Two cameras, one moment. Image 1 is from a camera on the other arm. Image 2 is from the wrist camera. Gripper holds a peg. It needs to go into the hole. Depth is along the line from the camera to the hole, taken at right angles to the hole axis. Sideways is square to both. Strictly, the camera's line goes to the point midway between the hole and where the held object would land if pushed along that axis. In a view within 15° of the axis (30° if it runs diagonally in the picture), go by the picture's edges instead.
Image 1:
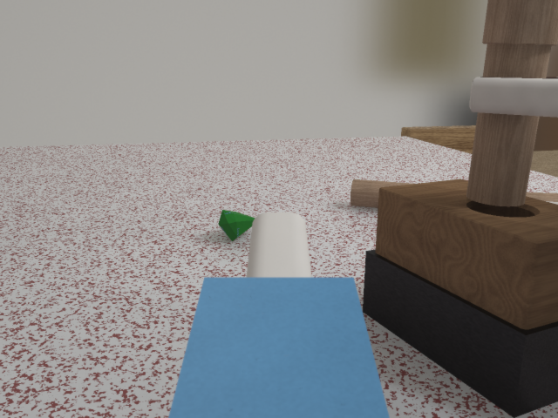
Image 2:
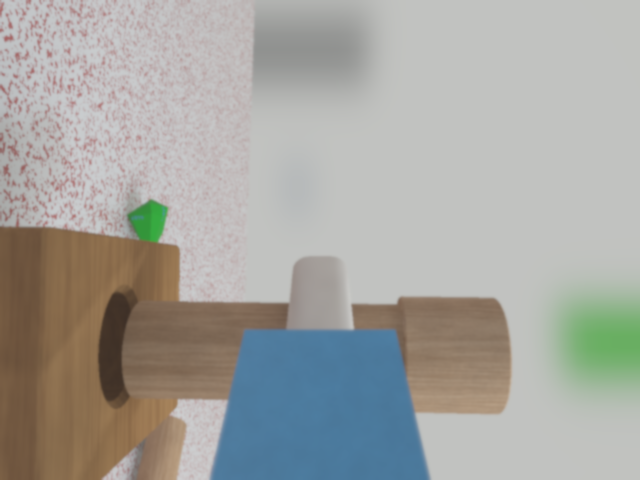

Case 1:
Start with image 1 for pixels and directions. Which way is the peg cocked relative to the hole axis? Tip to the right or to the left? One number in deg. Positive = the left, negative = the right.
1.8
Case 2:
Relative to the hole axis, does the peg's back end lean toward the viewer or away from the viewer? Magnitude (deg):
0.9° toward
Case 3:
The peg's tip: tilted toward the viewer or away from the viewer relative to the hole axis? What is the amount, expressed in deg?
0.9° away
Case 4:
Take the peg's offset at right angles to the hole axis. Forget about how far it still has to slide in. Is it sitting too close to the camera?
No
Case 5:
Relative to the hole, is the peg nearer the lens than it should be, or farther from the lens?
Farther
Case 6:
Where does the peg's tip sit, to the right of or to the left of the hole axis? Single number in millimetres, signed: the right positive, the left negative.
-3.9
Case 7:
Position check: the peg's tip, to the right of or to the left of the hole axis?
left
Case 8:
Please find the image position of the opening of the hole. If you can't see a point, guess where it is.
(502, 207)
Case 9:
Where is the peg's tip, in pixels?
(494, 198)
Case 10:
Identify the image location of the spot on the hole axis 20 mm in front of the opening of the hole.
(507, 168)
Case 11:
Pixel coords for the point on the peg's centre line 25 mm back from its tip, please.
(502, 150)
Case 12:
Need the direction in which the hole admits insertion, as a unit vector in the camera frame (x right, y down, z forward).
[-0.01, 0.97, 0.26]
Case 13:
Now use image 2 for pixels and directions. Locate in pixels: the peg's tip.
(140, 348)
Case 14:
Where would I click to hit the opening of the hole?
(122, 345)
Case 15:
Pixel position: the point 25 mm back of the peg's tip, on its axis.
(225, 350)
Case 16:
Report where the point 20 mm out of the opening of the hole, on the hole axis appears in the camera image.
(193, 345)
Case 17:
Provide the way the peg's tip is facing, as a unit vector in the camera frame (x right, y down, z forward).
[-1.00, -0.01, 0.04]
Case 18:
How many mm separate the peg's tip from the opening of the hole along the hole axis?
2.9 mm
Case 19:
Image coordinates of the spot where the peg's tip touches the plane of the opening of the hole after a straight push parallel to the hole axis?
(130, 348)
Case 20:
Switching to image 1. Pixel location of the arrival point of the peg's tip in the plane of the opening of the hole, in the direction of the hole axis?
(494, 204)
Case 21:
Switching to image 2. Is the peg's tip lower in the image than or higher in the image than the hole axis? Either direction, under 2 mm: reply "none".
none
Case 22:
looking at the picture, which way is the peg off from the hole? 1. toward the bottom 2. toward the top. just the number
1
